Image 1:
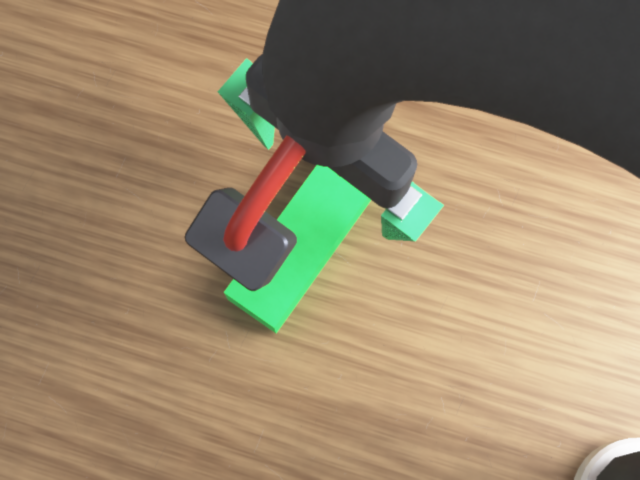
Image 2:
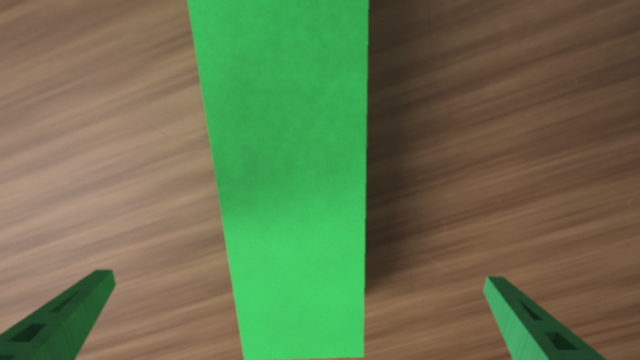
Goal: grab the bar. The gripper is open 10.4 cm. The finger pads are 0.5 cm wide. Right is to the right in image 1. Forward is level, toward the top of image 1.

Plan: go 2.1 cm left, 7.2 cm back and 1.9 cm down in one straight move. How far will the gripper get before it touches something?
All the way
